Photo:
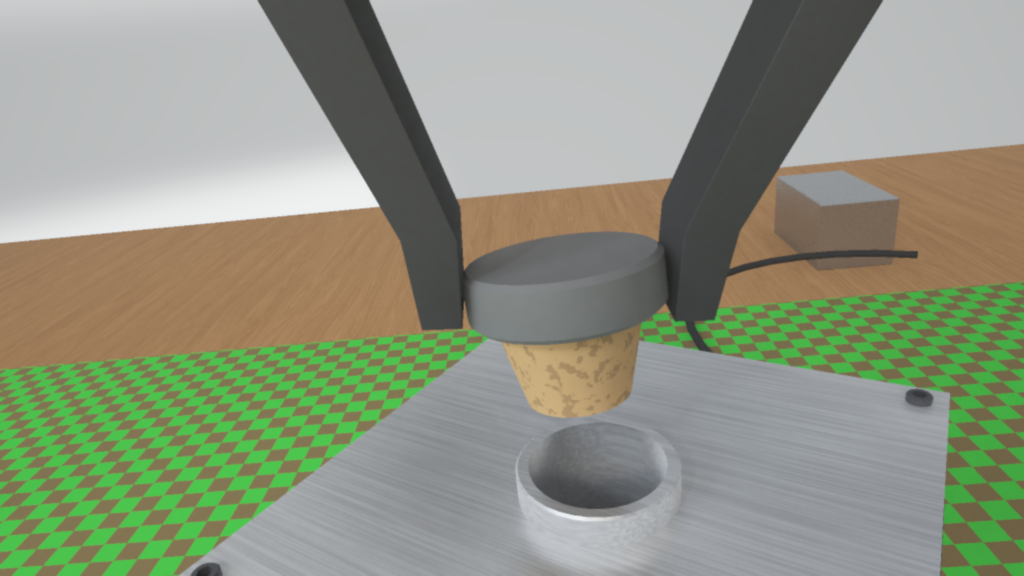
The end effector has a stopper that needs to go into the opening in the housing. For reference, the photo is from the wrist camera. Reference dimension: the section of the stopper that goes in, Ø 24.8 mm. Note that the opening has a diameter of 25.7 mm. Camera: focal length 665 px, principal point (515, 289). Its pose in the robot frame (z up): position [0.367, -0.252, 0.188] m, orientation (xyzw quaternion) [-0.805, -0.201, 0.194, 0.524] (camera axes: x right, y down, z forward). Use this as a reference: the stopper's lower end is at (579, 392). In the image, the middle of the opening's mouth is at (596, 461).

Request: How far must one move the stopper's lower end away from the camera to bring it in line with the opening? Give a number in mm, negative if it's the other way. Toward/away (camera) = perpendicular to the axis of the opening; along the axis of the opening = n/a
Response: -1
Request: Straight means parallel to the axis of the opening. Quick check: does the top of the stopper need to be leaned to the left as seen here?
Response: No.
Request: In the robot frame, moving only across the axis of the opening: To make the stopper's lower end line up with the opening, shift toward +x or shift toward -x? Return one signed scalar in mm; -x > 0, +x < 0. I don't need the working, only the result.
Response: -3
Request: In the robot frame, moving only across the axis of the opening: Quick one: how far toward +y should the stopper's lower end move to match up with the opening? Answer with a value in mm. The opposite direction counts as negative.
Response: 0
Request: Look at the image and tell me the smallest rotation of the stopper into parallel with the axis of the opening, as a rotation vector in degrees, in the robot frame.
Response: [3, 6, 0]
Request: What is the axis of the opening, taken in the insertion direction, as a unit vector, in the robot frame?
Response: [0.00, 0.00, -1.00]
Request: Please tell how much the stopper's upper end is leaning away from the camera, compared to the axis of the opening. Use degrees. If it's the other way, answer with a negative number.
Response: 6
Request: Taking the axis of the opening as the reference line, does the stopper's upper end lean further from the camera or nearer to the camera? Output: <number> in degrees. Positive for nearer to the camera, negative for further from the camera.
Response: -6
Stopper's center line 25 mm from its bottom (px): (560, 259)
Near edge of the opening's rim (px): (600, 509)
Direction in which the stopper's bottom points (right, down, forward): [0.15, 0.95, 0.28]
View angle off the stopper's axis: 64°
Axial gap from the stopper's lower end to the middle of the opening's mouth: 14 mm
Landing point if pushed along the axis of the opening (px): (584, 457)
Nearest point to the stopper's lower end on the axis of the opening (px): (592, 395)
